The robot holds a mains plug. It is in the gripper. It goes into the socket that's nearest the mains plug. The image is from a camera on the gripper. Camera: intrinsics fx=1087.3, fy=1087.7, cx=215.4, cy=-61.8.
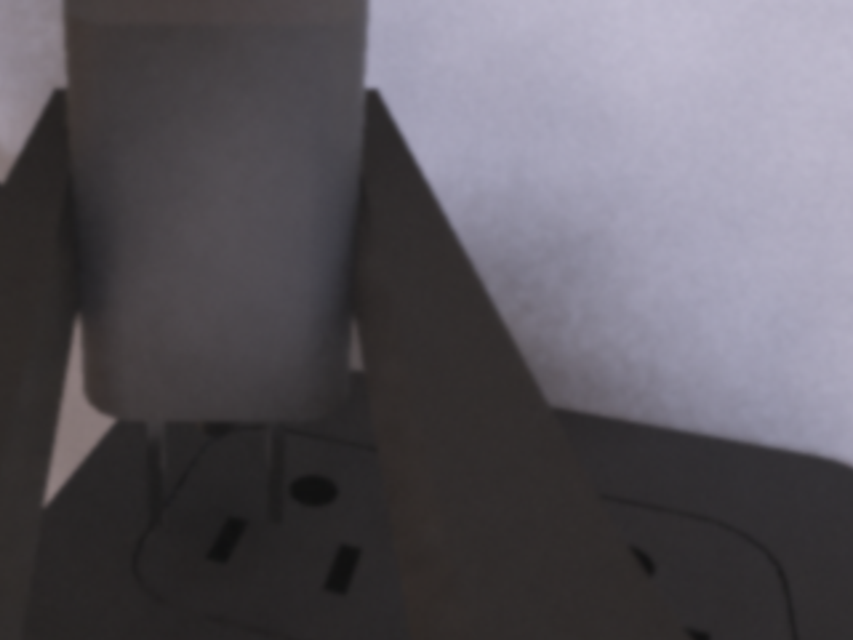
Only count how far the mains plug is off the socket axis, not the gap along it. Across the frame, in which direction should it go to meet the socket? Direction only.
right
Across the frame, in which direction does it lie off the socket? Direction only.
left
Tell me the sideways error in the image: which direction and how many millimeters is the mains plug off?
Left, 9.1 mm
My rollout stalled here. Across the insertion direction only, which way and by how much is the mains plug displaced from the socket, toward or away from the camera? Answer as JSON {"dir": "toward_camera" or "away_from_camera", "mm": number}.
{"dir": "away_from_camera", "mm": 4.7}
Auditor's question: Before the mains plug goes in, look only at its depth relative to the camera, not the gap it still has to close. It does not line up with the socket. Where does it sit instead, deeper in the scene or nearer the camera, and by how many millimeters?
Deeper in the scene, 4.7 mm
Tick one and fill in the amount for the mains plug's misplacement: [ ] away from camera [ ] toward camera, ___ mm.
Away from camera, 4.7 mm
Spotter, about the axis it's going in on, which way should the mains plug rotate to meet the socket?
Clockwise
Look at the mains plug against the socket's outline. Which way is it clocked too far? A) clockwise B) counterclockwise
B
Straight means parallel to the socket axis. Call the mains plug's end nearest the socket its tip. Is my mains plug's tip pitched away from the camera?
Yes.
